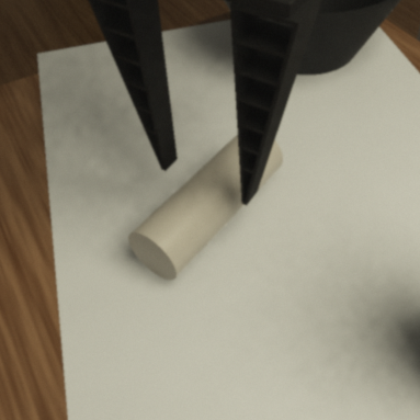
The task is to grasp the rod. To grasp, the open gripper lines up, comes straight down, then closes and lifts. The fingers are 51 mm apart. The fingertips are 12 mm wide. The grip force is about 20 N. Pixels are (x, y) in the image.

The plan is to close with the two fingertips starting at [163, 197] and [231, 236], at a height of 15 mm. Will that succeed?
Yes
